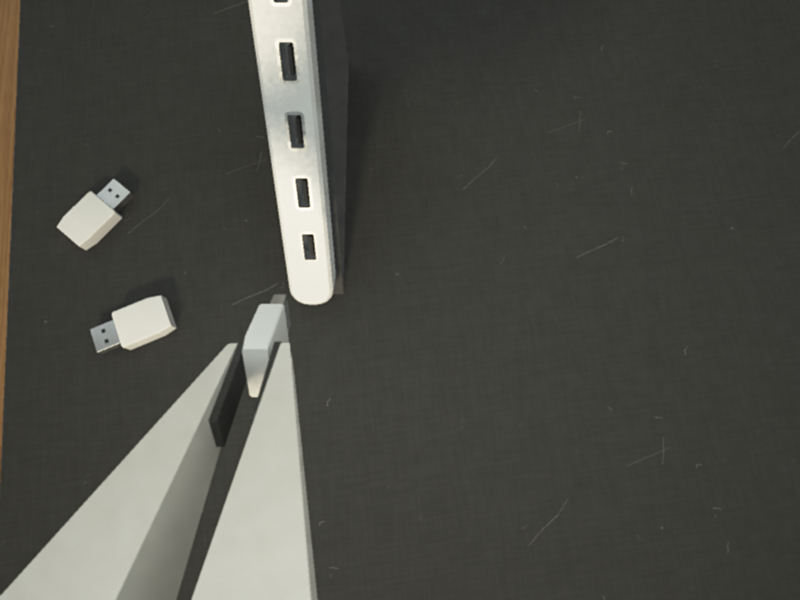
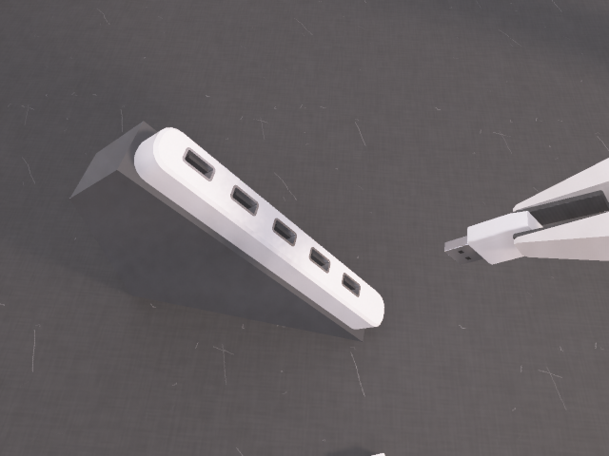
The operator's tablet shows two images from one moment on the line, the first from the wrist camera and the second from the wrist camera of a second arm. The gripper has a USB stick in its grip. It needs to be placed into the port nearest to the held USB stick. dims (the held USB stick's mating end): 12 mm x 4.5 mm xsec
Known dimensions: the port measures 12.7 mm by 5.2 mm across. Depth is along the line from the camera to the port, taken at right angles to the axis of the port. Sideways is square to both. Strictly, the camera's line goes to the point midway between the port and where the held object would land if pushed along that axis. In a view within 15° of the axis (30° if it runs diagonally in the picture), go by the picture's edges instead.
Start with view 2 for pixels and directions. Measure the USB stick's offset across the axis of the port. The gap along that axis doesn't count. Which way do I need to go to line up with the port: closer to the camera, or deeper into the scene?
Deeper into the scene.

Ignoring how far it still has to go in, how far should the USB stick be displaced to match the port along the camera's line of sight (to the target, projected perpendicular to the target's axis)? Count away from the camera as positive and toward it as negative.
+6.3 mm

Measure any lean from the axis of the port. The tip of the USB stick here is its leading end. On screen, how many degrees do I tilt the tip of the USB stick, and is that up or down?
4°, up

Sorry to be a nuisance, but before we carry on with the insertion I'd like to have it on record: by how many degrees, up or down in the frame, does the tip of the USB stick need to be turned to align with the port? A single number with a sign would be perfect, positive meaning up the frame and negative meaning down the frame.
+4°

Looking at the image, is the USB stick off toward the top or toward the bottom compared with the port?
It's off toward the top of the image.

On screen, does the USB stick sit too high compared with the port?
Yes

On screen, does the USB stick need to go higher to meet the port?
No

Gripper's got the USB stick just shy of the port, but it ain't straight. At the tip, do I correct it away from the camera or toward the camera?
Toward

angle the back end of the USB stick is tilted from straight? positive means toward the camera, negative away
+4°
